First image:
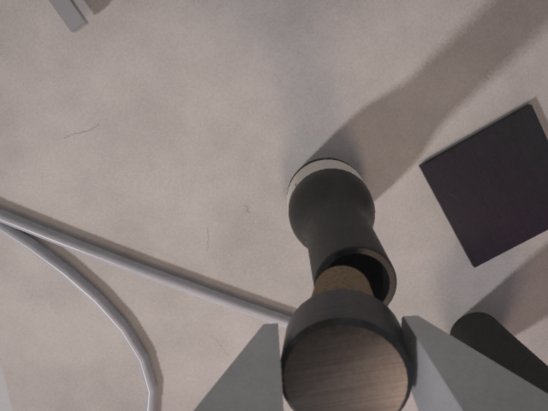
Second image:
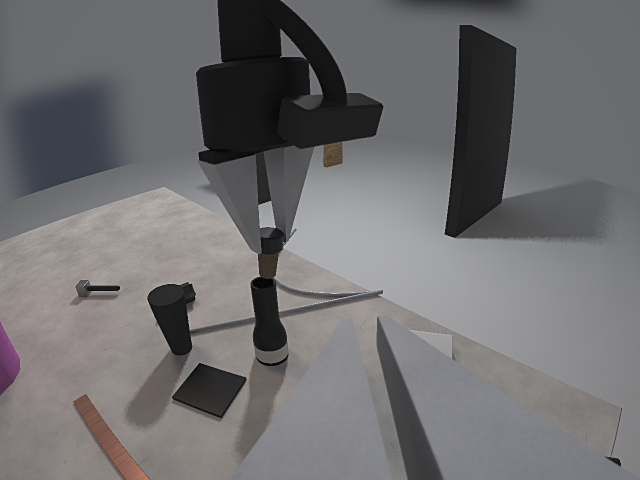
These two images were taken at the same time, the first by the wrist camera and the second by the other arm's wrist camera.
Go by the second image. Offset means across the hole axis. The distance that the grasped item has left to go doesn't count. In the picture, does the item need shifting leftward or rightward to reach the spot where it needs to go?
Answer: It needs shifting leftward.

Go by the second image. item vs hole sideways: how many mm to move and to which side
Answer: 4.6 mm, left

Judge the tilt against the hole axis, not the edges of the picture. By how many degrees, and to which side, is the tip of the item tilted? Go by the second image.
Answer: 7° to the left

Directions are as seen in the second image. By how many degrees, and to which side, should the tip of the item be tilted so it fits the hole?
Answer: 7° to the right

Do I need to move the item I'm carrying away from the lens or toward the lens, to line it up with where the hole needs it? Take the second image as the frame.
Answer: I need to move it toward the lens.

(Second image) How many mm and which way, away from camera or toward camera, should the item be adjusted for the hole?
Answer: 0.9 mm toward the camera.
